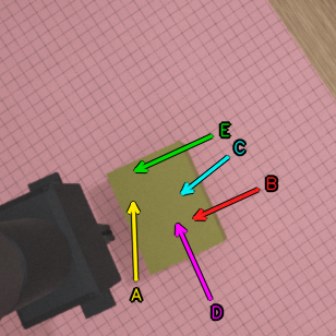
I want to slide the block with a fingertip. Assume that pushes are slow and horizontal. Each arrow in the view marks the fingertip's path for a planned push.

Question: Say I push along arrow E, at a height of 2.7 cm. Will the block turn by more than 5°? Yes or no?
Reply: Yes

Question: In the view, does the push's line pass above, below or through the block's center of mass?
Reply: Above it

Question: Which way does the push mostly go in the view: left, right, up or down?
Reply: left

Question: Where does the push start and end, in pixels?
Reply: From (211, 136) to (136, 170)
